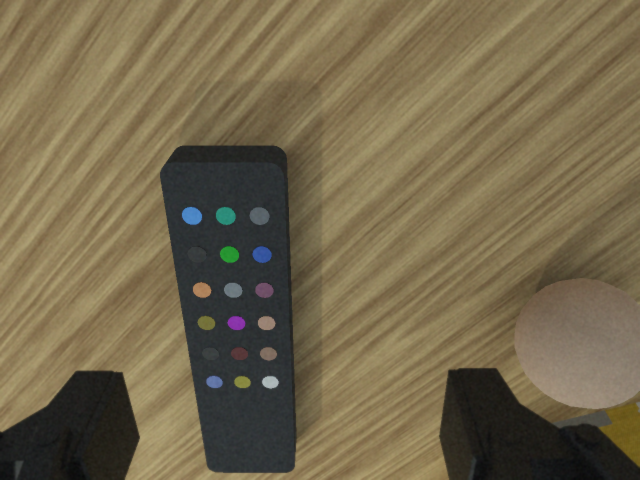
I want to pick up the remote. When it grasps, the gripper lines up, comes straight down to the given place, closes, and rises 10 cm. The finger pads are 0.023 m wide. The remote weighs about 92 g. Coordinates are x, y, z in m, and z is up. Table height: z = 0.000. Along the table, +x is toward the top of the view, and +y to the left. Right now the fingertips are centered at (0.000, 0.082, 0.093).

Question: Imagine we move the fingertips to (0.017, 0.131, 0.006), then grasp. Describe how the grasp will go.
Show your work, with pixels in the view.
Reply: Open fingertips: (65, 192) and (267, 190)
Their height above the table: 0.006 m
Way in: a finger hits the remote at (264, 173).
Answer: A finger hits the remote on the way in.

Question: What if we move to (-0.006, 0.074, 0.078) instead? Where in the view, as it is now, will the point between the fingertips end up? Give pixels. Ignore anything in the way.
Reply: (319, 377)

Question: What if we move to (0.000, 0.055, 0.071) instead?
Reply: (390, 344)

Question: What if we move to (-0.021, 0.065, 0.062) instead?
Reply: (348, 375)

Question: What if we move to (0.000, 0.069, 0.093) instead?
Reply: (340, 404)
